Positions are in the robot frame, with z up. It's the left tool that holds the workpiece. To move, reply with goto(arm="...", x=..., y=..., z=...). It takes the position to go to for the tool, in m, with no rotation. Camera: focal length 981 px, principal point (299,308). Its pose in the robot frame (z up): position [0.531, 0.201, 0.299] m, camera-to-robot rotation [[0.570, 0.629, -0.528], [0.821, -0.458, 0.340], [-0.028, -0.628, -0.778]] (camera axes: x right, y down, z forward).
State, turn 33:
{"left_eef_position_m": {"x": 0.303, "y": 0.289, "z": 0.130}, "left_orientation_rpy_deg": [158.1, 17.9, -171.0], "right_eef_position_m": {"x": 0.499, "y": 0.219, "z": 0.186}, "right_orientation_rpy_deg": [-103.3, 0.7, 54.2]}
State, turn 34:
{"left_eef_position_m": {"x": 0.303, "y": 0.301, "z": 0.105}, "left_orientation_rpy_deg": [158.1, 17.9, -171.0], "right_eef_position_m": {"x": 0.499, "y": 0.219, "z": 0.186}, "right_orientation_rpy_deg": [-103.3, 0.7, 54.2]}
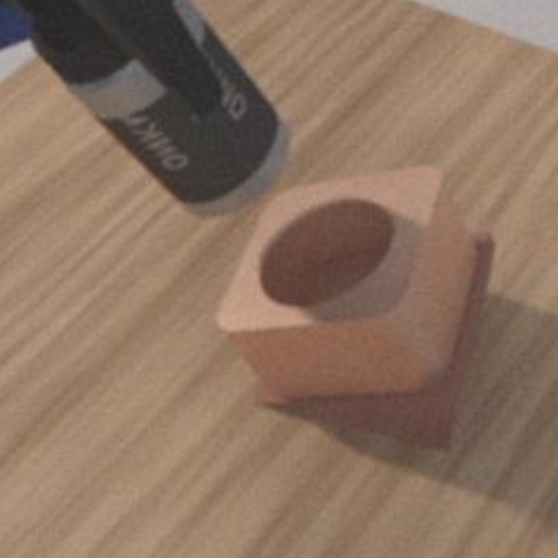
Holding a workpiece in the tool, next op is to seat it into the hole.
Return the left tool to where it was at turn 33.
goto(arm="left", x=0.303, y=0.289, z=0.130)
